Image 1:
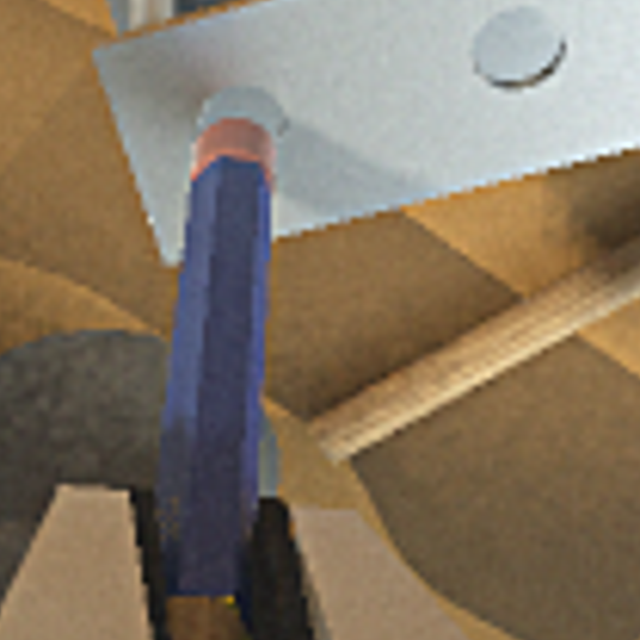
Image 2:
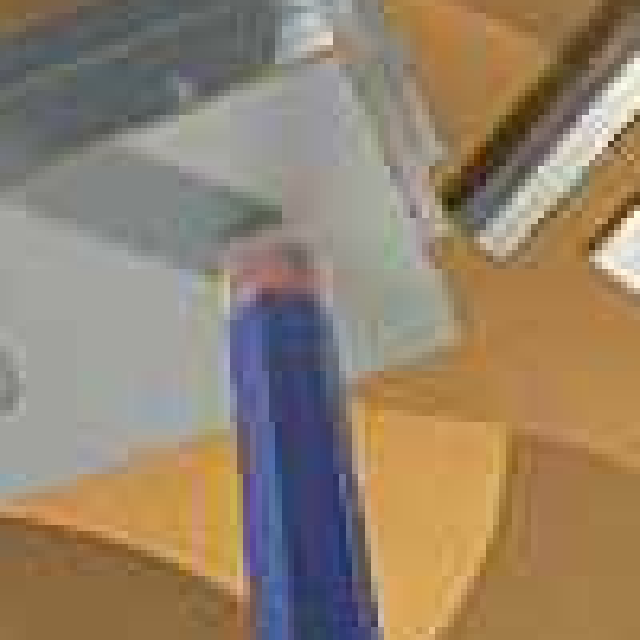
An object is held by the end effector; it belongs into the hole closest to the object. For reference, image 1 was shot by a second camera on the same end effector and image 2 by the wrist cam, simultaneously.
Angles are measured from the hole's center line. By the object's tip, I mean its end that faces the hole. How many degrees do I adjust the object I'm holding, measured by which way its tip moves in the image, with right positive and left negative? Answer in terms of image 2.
4°
